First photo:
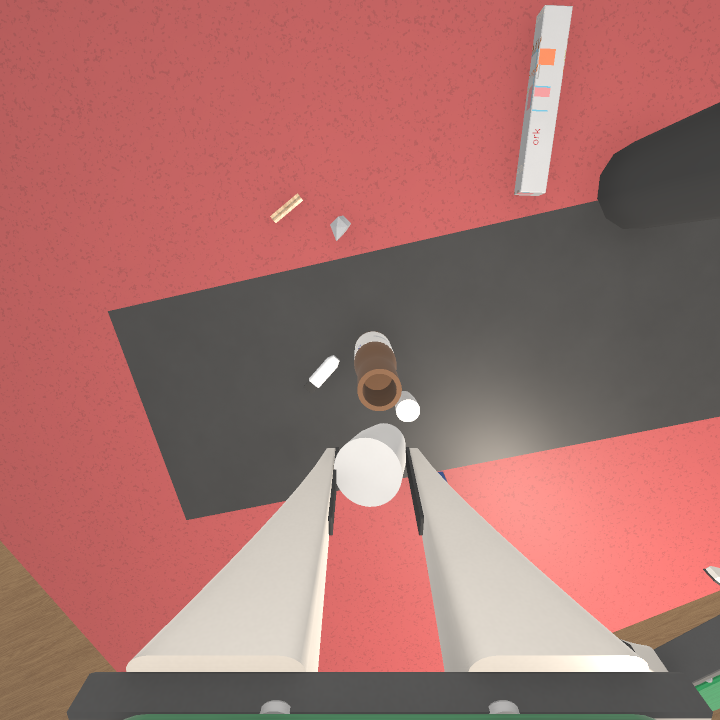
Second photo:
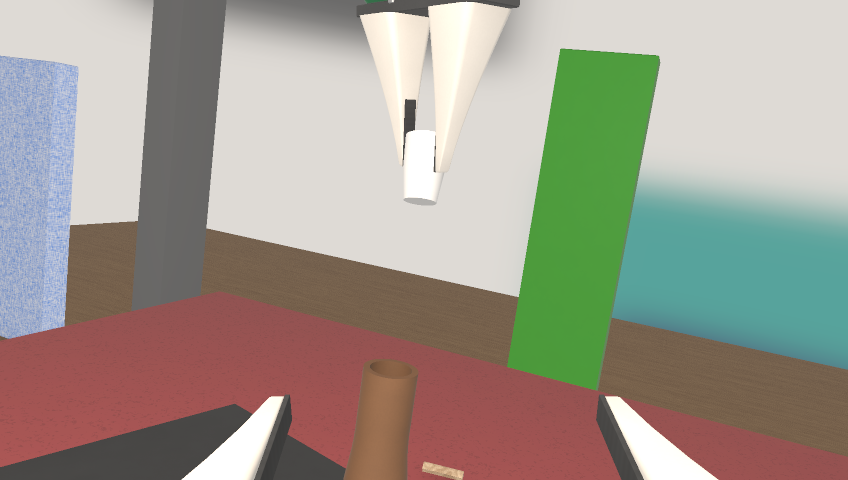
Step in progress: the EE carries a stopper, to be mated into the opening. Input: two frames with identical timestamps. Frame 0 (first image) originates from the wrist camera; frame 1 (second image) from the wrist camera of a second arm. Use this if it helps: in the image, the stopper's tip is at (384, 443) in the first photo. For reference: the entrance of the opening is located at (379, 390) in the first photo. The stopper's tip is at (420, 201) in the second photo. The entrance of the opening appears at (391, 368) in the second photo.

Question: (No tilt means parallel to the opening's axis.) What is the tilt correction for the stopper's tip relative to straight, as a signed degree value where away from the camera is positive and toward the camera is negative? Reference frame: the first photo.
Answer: -12°

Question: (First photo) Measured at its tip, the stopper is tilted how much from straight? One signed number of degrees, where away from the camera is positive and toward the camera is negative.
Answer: +12°

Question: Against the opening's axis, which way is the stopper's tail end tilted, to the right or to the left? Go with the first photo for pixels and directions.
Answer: left

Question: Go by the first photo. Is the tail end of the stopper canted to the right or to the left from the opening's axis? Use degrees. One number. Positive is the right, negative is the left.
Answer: -12

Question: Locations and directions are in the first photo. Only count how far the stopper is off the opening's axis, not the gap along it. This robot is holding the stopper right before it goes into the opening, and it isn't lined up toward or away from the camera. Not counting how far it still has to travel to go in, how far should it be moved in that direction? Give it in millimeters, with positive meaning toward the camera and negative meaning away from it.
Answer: -6.0 mm

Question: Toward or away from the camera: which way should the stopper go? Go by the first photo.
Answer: Away from the camera

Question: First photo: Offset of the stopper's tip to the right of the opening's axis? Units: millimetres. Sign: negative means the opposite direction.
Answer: -1.5
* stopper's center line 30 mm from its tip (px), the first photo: (369, 468)
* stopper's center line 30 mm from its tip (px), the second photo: (427, 144)
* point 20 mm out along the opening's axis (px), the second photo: (396, 331)
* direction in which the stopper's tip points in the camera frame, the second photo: [-0.12, 0.98, -0.14]
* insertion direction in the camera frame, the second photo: [-0.14, 0.98, 0.15]
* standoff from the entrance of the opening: 86.3 mm
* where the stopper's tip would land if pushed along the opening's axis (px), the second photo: (397, 365)
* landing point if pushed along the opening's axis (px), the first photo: (375, 381)

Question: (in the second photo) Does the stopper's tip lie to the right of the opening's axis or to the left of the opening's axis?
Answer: right

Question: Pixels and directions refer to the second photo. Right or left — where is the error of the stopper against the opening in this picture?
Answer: Right

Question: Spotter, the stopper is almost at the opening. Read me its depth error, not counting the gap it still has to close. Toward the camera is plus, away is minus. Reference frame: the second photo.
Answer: -5.5 mm
